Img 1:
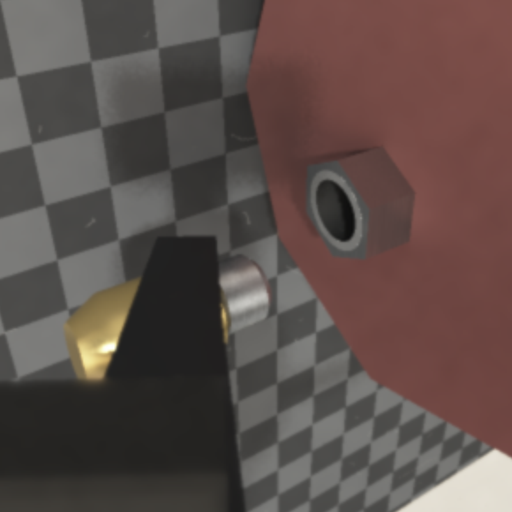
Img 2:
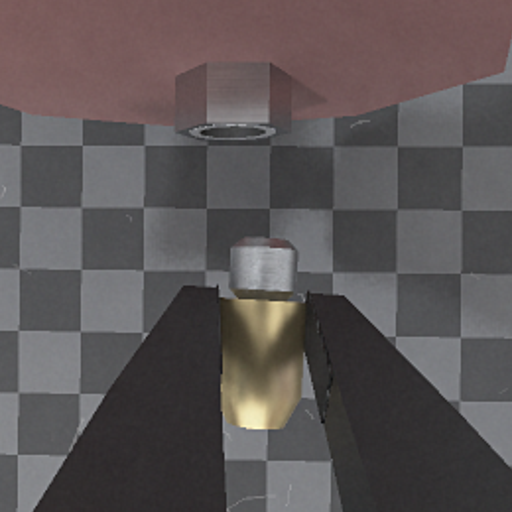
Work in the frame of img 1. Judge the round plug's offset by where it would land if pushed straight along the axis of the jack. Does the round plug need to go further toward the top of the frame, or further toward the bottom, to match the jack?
Further toward the top
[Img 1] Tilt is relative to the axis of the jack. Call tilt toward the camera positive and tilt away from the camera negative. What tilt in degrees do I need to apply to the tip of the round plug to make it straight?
+4.0°
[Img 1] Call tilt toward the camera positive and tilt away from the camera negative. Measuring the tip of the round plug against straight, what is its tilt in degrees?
-4.0°
